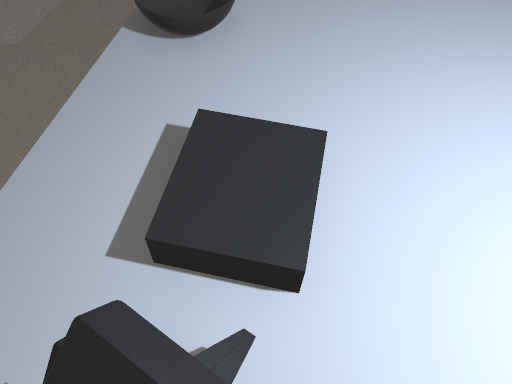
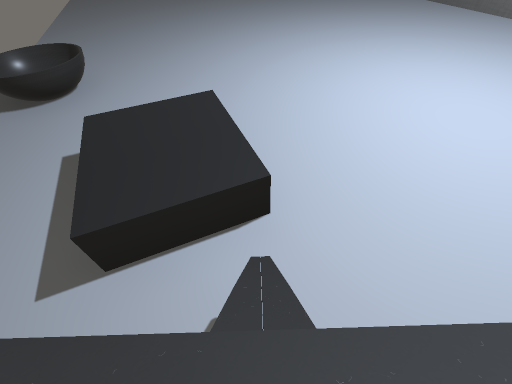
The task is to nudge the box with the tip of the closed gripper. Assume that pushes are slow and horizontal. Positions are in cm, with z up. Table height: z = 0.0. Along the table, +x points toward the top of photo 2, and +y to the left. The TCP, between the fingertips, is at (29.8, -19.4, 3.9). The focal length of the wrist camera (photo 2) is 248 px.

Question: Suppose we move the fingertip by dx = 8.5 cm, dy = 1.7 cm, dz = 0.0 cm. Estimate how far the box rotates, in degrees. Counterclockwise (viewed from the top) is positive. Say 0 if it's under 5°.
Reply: 11

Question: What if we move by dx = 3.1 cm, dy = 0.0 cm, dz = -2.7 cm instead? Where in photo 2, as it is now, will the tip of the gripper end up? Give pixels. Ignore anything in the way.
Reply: (260, 240)

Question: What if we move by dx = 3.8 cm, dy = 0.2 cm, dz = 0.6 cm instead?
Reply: (256, 203)
